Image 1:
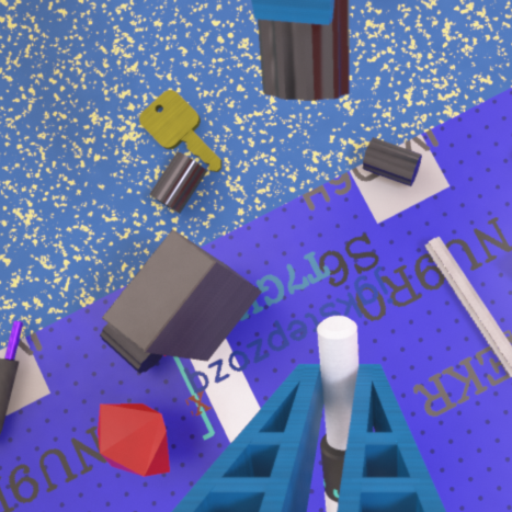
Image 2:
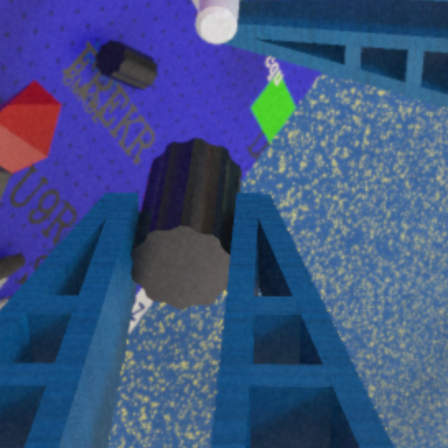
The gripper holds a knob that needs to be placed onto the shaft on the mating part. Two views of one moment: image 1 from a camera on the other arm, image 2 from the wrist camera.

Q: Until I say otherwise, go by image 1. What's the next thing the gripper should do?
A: Swing the knob's tail end 2° left, pivoting on its leading end. Move the knob 2.6 mm right and 0.7 mm closer to the camera. Then push it straight on.
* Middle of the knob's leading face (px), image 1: (306, 90)
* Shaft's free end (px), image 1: (336, 323)
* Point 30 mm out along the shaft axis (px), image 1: (327, 191)
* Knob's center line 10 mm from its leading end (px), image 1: (303, 28)
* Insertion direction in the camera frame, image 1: [0.00, 0.85, 0.53]
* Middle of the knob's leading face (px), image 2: (196, 177)
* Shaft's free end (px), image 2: (215, 27)
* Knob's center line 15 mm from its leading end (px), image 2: (187, 232)
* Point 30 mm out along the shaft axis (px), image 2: (205, 104)
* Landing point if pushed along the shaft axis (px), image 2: (214, 39)
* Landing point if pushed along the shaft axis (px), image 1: (324, 322)
